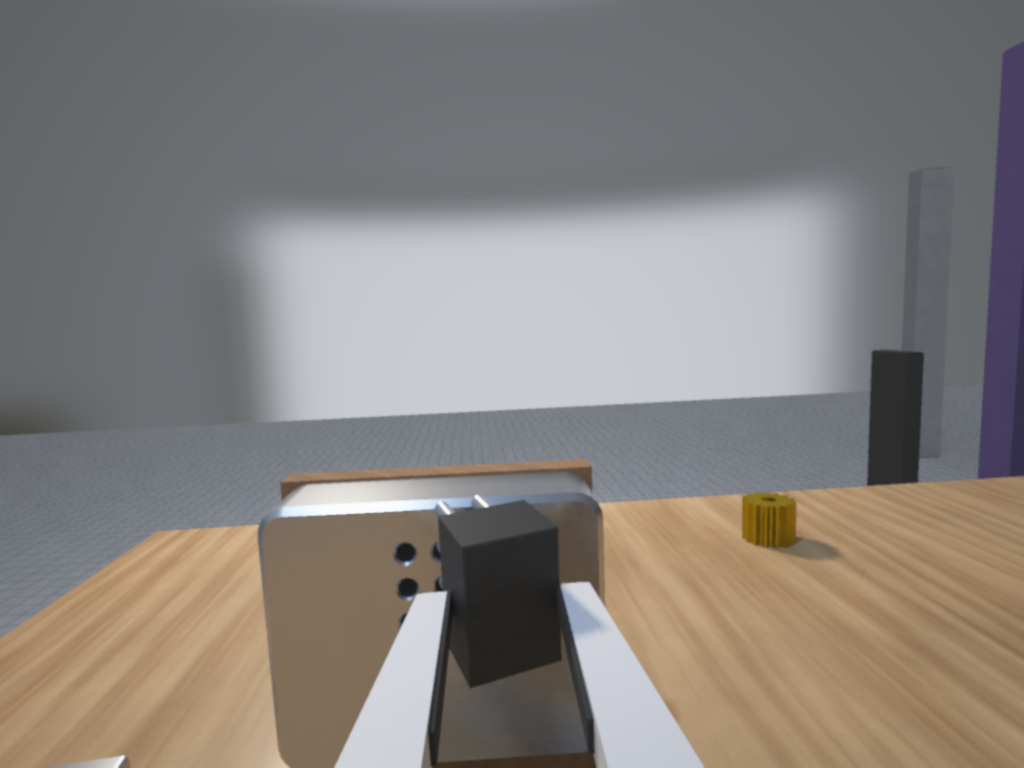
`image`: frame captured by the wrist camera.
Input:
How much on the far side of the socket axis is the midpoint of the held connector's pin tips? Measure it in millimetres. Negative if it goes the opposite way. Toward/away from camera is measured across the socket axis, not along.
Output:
-12.8

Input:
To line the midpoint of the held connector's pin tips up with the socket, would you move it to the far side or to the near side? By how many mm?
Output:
12.8 mm to the far side

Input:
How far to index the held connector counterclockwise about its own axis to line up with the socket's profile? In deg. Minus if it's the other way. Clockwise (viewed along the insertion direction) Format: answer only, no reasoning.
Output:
-1

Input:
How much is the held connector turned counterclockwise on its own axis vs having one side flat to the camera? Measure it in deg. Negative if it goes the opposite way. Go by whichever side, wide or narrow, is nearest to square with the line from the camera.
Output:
-32

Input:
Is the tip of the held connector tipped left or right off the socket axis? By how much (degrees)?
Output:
20 degrees left

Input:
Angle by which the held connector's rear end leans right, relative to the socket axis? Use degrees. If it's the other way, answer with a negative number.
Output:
20

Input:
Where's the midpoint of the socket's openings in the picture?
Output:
(425, 588)

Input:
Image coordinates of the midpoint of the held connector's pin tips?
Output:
(462, 541)

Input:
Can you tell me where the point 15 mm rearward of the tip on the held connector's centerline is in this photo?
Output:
(486, 571)

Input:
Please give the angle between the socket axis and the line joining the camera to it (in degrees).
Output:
26

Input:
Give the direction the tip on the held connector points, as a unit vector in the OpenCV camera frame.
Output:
[-0.38, -0.14, 0.91]

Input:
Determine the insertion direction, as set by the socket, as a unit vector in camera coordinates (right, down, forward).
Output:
[-0.04, -0.12, 0.99]

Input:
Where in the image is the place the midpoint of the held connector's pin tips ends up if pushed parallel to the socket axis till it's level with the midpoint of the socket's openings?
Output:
(462, 536)

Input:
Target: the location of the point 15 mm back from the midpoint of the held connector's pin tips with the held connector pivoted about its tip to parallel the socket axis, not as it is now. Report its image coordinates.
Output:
(458, 571)
